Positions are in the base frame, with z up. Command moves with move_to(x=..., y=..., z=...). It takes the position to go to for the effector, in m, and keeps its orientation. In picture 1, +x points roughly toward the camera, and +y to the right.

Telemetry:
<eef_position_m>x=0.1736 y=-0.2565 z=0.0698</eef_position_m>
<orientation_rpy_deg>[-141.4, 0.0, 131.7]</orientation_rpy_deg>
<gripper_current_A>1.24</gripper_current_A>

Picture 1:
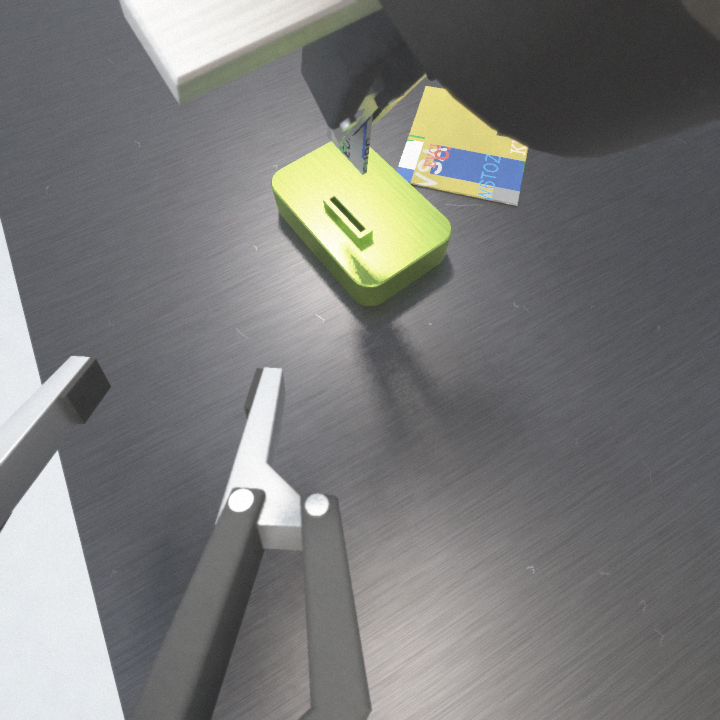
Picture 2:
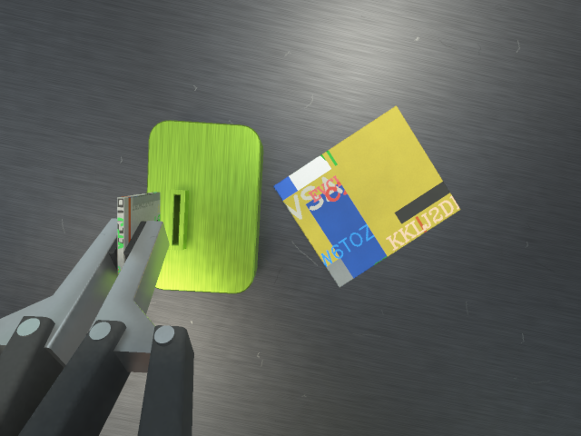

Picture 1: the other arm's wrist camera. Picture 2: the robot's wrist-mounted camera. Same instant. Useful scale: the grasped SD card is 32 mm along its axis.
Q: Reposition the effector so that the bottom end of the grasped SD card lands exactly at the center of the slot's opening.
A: move_to(x=0.1763, y=-0.2575, z=0.0404)
